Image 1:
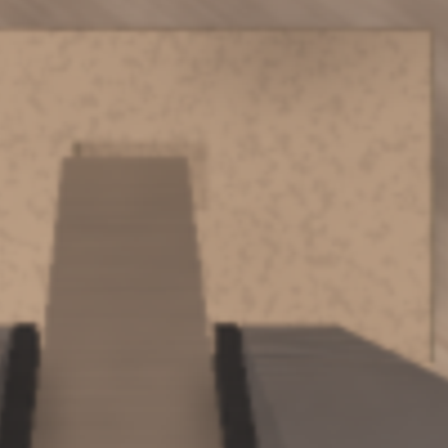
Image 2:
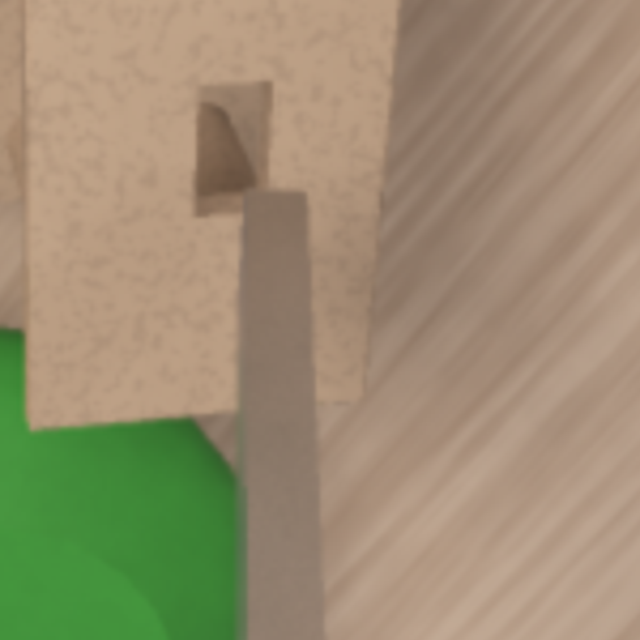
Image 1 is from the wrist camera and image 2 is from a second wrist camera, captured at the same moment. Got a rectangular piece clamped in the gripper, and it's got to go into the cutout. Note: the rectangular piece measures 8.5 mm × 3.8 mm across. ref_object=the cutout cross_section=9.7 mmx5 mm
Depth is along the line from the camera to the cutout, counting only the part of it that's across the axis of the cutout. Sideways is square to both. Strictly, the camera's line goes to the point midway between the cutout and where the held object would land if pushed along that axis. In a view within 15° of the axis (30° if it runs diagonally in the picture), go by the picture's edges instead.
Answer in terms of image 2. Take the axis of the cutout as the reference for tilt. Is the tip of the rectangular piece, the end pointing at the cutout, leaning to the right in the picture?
Yes
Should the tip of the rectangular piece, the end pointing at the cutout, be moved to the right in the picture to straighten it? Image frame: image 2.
No
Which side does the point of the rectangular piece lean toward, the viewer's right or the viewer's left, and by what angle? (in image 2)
The viewer's right, 13.6°
